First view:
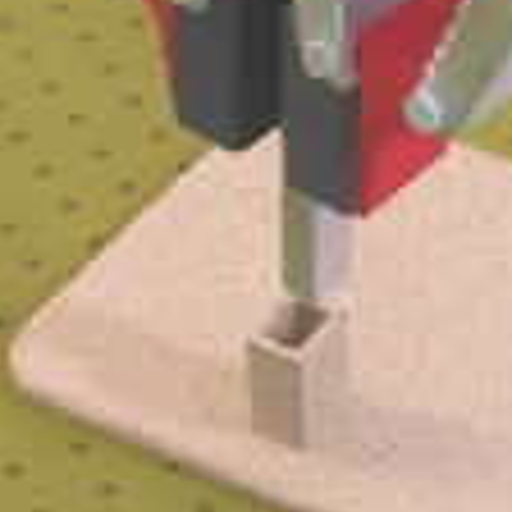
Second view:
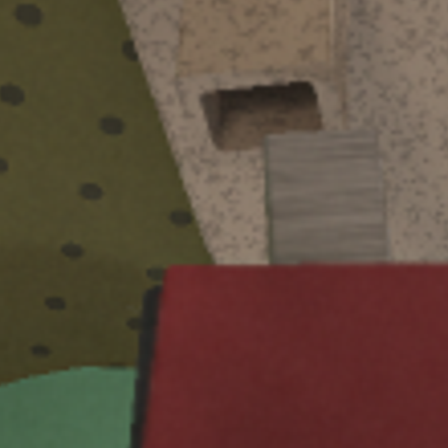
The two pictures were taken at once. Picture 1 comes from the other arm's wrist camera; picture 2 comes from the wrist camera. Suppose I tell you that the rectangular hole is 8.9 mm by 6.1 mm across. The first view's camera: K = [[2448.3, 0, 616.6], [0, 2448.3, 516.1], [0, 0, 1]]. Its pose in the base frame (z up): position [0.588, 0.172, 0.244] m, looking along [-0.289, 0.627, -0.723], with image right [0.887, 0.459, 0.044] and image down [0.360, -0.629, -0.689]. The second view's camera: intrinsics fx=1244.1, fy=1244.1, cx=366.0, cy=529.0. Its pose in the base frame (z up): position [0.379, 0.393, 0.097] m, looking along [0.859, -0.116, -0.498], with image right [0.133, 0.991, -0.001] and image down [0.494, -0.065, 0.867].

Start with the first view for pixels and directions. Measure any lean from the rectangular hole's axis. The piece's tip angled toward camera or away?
toward

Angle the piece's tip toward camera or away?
away

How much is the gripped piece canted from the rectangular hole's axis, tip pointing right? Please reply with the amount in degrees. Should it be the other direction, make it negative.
-2.7

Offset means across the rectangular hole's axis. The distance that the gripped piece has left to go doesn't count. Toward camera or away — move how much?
3 mm toward the camera.

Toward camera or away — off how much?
3 mm away from the camera.

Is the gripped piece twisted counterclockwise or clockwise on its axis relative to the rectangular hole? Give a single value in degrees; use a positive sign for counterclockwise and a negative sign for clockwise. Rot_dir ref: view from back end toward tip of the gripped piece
-6.9

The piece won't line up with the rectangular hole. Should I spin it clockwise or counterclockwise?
Spin it 6.9° counterclockwise.

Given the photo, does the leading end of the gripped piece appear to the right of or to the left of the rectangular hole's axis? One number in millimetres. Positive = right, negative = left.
3
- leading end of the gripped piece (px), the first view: (317, 281)
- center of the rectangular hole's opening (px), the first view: (295, 324)
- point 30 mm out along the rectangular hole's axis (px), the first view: (283, 146)
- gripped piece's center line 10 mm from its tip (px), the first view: (317, 220)
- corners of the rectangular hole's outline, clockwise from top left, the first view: (294, 297), (332, 312), (297, 351), (258, 335)
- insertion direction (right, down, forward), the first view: [-0.04, 0.69, 0.72]
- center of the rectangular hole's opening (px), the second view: (263, 117)
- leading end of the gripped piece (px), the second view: (322, 161)
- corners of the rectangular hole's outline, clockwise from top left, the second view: (197, 92), (313, 79), (326, 141), (216, 153)
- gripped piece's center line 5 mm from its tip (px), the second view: (325, 209)
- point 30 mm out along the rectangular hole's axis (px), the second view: (243, 439)
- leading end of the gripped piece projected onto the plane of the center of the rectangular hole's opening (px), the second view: (323, 118)
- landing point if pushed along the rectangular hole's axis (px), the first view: (318, 306)

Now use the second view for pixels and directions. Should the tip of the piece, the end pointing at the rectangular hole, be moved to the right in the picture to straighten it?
Yes

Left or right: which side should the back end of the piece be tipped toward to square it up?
Left

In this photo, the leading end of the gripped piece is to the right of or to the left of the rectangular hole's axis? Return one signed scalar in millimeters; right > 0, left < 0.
5

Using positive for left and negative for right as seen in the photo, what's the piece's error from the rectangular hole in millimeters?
-5 mm
